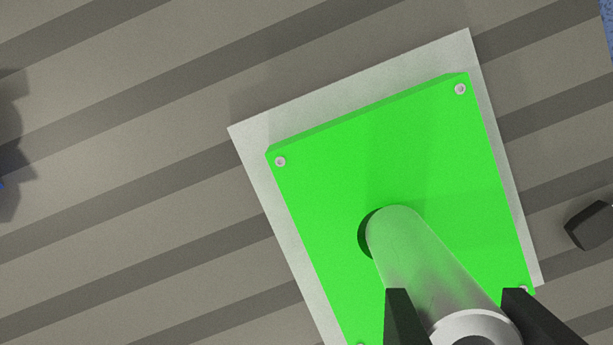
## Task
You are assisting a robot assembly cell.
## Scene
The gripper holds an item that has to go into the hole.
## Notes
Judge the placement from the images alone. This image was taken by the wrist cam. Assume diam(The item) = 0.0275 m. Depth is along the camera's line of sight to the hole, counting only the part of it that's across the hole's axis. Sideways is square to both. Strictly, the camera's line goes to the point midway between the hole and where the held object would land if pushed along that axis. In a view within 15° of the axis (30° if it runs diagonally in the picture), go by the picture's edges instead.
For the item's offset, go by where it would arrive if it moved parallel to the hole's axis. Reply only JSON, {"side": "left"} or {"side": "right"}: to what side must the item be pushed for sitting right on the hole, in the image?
{"side": "left"}

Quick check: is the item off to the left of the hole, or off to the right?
It's off to the right.

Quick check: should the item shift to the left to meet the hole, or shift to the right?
It should shift to the left.
